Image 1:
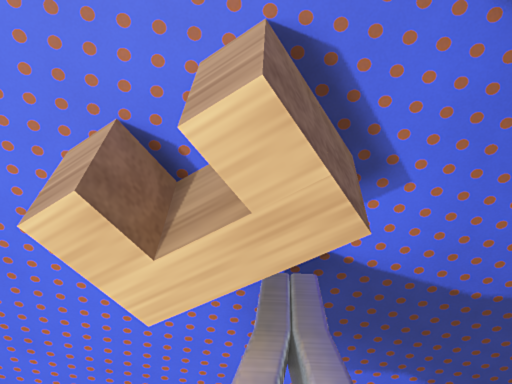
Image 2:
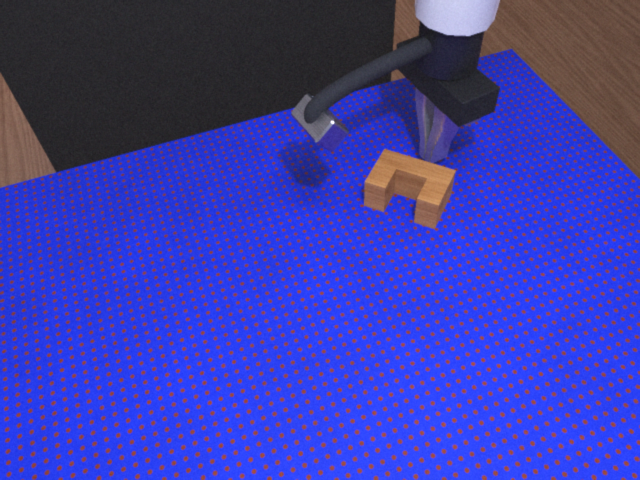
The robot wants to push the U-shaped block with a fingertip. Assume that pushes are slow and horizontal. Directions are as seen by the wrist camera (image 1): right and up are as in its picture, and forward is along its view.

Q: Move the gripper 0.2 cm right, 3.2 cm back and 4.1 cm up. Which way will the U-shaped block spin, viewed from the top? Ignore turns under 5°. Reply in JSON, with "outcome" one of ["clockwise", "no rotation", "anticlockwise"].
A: {"outcome": "anticlockwise"}

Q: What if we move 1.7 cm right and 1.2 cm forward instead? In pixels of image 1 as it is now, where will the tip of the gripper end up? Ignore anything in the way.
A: [333, 287]

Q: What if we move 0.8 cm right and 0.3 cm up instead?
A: [313, 285]
